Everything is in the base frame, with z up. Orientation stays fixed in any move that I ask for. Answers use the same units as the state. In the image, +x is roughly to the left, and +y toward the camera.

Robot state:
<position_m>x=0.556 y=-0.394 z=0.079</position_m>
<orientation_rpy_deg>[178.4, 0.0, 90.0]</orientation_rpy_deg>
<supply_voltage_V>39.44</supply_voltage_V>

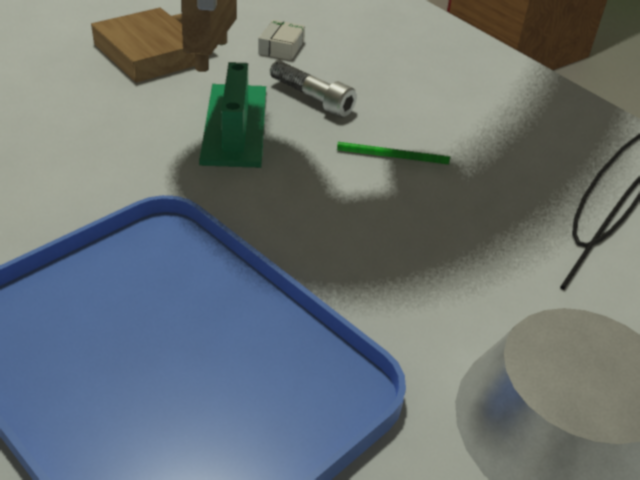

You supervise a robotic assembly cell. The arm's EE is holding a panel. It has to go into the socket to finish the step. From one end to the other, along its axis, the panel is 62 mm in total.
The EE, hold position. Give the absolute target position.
x=0.556 y=-0.394 z=0.079
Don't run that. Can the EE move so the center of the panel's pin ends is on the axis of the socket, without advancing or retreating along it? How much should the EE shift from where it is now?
x=-0.013 y=0.013 z=0.000
